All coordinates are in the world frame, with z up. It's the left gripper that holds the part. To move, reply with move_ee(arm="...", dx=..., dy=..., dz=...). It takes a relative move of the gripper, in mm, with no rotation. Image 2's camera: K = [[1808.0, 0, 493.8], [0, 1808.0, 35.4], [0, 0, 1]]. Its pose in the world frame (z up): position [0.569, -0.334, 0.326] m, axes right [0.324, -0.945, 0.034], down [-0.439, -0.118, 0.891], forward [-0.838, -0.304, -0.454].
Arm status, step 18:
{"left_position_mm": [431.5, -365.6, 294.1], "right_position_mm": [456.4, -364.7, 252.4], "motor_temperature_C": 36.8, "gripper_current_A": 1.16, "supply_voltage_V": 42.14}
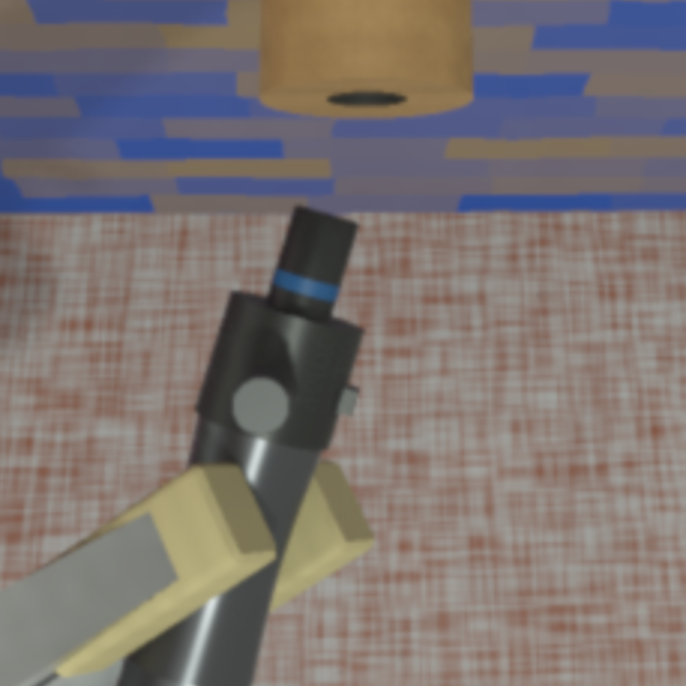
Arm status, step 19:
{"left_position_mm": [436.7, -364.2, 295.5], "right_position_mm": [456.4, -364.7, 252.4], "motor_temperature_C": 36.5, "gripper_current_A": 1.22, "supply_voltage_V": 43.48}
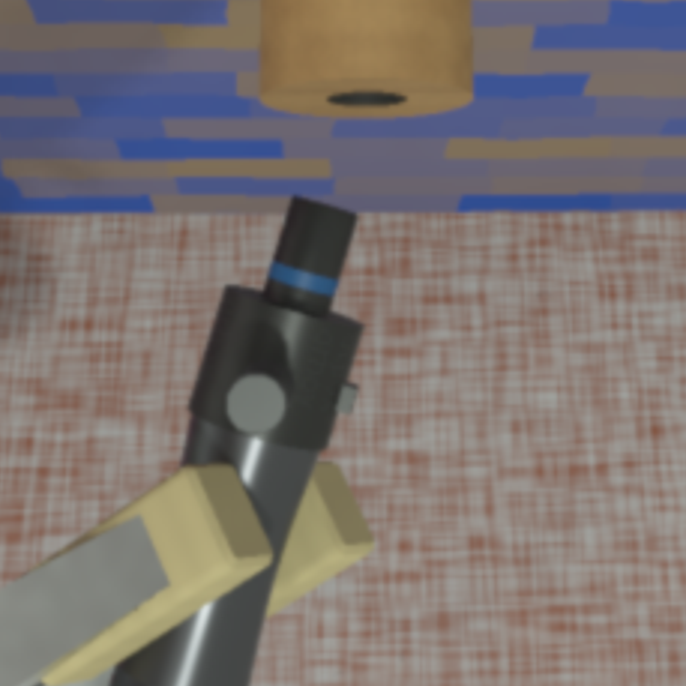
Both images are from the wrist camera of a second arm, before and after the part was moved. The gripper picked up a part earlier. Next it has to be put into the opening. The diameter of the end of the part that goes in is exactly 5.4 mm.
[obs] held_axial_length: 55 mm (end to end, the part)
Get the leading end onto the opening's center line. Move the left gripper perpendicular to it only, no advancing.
move_ee(arm="left", dx=4.2, dy=-2.1, dz=0.9)
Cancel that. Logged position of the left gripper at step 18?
[431.5, -365.6, 294.1]
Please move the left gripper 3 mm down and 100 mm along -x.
move_ee(arm="left", dx=-100.0, dy=0.0, dz=-3.0)
